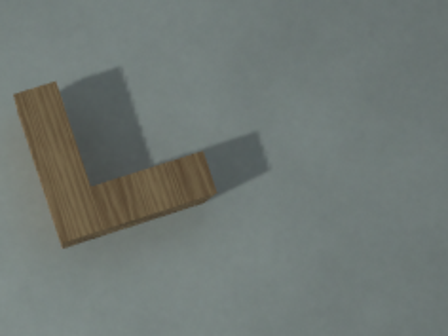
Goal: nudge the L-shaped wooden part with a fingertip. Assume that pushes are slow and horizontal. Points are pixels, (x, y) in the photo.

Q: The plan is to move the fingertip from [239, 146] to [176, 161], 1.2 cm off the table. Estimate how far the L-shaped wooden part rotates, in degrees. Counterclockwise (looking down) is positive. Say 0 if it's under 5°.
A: 0
